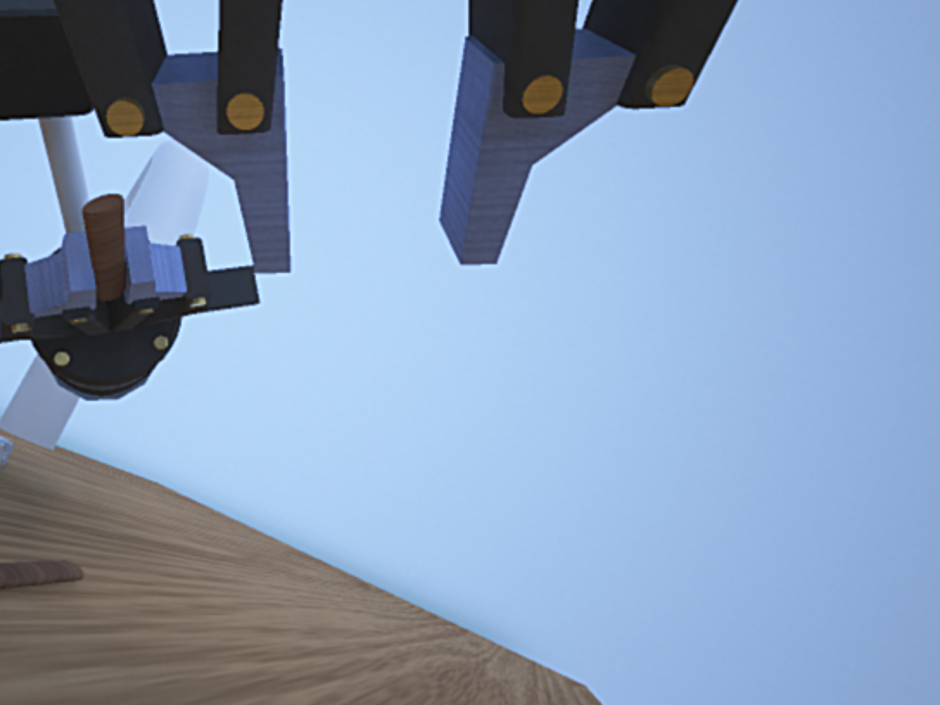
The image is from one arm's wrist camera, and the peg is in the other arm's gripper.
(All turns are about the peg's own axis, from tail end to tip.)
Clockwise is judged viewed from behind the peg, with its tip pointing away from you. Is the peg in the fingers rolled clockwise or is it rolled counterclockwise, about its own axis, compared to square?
clockwise
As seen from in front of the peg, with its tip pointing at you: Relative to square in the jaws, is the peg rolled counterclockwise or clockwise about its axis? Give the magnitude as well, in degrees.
17° counterclockwise
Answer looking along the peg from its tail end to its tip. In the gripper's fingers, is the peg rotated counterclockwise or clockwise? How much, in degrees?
17° clockwise
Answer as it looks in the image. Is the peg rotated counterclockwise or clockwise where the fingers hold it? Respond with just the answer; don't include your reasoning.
counterclockwise
